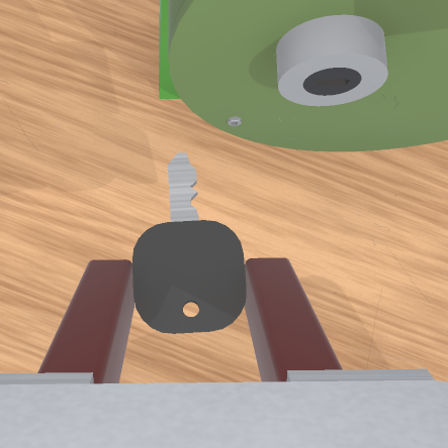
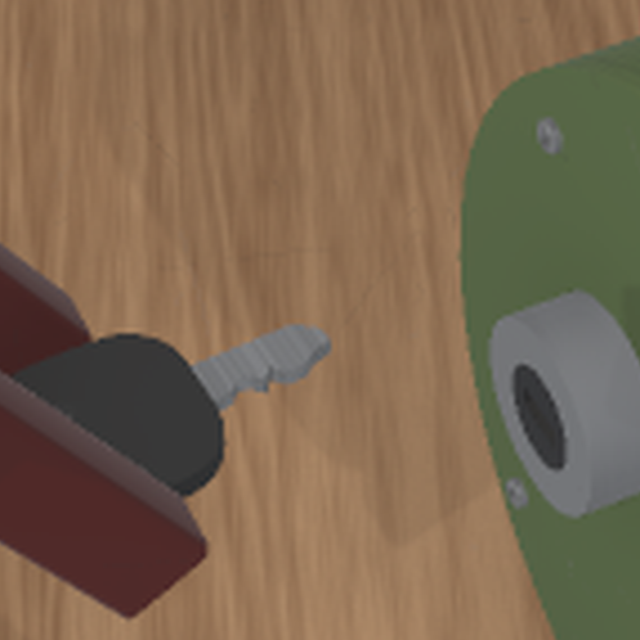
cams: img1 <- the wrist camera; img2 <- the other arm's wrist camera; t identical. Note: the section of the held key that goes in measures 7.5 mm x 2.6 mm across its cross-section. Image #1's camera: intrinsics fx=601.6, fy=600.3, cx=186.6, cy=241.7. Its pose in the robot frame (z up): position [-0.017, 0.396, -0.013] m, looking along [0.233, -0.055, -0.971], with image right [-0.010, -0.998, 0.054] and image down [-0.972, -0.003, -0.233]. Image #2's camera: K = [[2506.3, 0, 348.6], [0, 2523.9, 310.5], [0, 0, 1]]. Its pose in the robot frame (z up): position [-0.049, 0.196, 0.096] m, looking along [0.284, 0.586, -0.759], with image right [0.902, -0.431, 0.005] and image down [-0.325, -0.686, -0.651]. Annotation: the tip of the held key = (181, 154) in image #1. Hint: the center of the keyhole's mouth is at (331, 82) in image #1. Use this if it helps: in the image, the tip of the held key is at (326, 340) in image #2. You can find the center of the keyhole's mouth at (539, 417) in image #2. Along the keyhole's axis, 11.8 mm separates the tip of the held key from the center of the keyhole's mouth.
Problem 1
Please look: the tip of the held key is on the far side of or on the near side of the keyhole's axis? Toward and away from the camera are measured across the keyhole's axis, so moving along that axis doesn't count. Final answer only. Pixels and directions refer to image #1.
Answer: far side
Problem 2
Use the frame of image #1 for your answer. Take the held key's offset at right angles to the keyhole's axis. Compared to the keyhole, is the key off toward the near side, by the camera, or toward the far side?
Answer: Toward the far side, 11 mm.
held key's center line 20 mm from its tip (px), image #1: (186, 229)
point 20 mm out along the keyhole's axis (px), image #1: (337, 161)
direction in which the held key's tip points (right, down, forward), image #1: [-0.06, -0.97, 0.23]
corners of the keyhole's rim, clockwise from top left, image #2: (524, 386), (555, 433), (554, 448), (523, 401)
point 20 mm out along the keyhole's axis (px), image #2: (389, 474)
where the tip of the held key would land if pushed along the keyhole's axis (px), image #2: (406, 311)
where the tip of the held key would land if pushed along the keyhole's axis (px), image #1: (181, 112)
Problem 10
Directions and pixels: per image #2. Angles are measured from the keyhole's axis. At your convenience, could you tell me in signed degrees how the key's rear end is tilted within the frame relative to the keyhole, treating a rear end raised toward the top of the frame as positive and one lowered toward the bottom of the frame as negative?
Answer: -2°
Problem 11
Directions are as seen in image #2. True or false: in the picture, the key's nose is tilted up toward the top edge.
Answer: True
